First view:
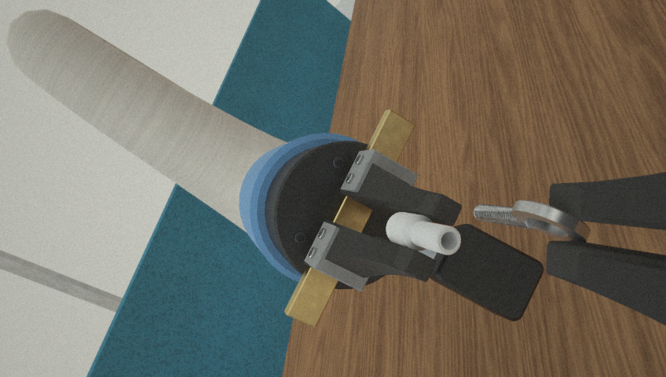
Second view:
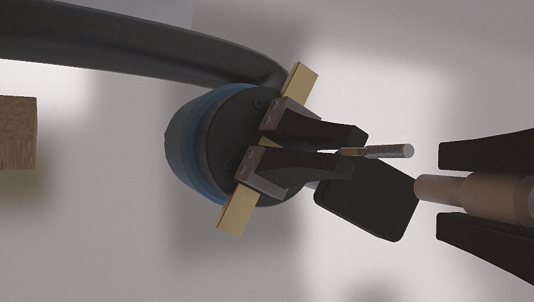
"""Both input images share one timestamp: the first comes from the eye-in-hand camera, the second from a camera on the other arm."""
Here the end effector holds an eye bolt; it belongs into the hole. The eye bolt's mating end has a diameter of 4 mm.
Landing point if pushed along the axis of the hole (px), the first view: [474, 211]
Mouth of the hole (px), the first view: [449, 240]
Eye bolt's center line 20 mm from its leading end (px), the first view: [536, 219]
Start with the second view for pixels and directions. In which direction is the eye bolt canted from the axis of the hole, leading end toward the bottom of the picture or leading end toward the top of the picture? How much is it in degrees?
1° up
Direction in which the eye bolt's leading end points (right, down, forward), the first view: [-0.23, -0.02, 0.97]
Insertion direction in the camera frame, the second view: [0.34, 0.00, -0.94]
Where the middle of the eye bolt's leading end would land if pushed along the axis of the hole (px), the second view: [415, 150]
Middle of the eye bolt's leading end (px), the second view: [408, 150]
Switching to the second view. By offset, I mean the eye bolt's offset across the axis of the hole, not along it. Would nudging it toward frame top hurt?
Yes
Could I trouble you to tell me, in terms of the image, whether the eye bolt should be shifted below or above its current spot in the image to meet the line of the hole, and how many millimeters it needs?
Below, 9.2 mm
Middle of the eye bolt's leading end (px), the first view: [480, 212]
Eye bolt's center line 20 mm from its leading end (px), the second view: [366, 151]
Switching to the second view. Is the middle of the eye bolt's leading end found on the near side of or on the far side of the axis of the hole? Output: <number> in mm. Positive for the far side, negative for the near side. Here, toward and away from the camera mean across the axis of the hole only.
-3.2
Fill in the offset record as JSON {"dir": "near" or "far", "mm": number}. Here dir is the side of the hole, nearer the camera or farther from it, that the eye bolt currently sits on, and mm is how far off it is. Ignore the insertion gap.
{"dir": "near", "mm": 3.2}
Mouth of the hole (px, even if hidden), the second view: [423, 187]
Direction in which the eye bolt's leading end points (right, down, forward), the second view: [0.30, -0.02, -0.95]
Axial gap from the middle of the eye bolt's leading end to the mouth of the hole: 2.6 mm
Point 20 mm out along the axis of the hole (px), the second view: [375, 180]
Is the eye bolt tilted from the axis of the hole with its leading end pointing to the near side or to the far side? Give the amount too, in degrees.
2° to the near side
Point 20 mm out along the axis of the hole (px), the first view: [501, 254]
